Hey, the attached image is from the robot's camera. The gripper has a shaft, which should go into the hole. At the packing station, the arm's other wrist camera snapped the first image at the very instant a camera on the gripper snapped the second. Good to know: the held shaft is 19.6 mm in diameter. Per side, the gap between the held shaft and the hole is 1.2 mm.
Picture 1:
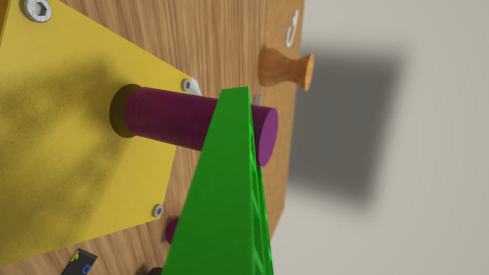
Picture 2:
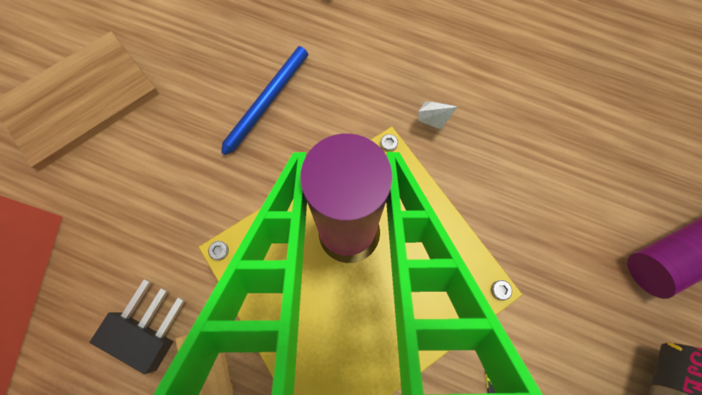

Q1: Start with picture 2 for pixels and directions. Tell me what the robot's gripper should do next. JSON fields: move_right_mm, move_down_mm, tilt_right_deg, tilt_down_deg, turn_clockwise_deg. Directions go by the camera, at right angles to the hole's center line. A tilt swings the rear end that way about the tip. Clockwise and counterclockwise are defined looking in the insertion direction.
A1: {"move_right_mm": 0.7, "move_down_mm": 0.5, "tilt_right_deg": 0, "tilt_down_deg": 0, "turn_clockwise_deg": 0}
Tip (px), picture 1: (143, 111)
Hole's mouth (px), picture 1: (131, 111)
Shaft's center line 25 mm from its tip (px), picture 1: (198, 123)
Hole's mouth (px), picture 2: (349, 231)
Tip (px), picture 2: (347, 227)
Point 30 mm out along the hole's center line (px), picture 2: (349, 210)
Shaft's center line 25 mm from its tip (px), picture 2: (347, 208)
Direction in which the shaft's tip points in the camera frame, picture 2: [0.00, 0.28, 0.96]
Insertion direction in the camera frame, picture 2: [-0.01, 0.28, 0.96]
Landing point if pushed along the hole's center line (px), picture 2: (347, 230)
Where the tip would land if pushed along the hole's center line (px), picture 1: (131, 109)
